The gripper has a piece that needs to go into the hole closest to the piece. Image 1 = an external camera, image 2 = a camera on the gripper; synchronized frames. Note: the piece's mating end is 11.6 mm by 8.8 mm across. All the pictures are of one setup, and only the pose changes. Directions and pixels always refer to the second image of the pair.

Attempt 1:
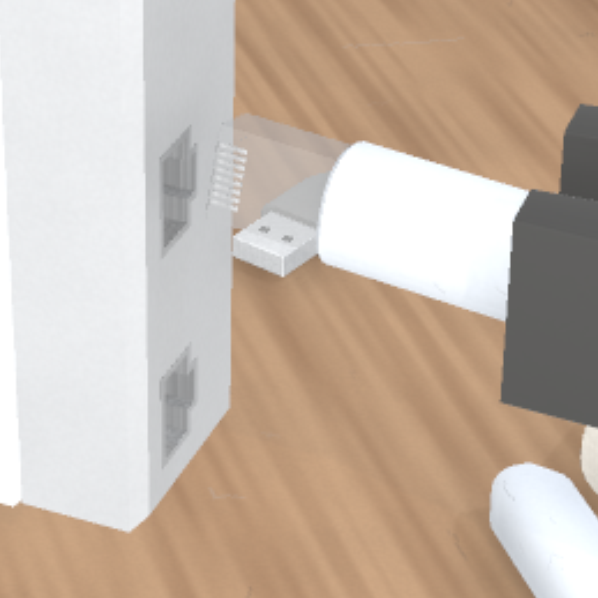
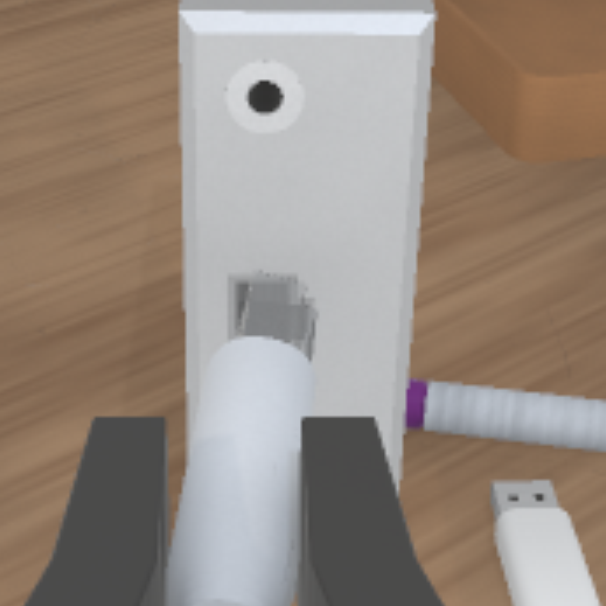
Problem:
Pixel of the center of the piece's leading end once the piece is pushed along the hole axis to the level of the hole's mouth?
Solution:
(270, 290)

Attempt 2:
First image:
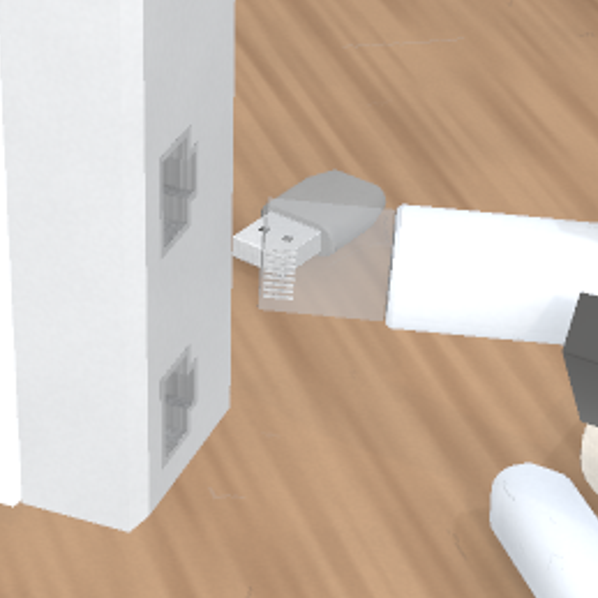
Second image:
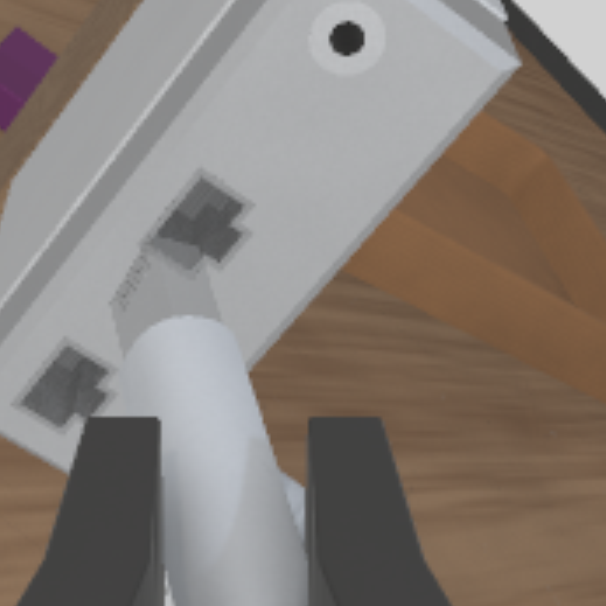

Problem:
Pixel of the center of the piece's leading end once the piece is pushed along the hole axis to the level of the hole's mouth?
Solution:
(158, 227)

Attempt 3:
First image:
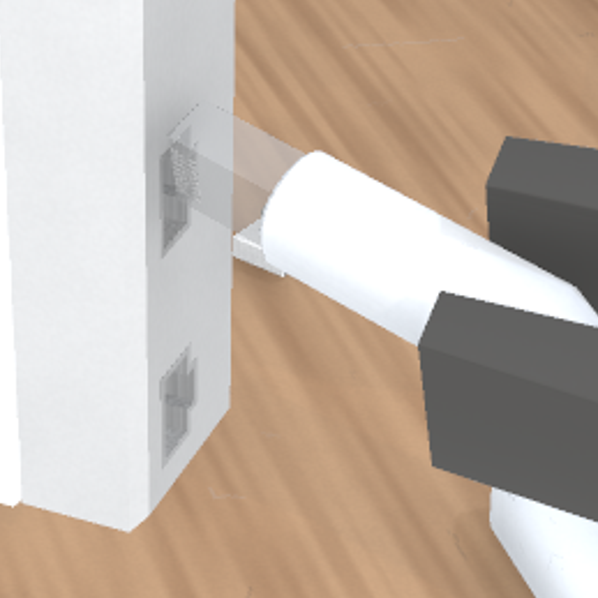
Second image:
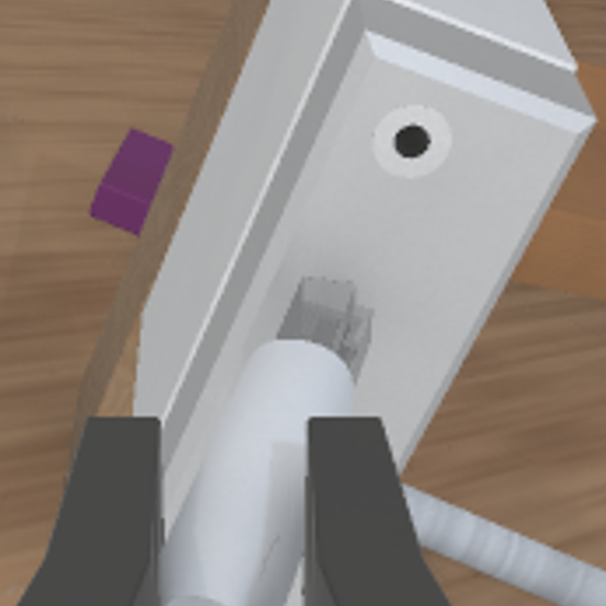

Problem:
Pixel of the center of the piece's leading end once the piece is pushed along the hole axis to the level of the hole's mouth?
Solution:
(327, 311)
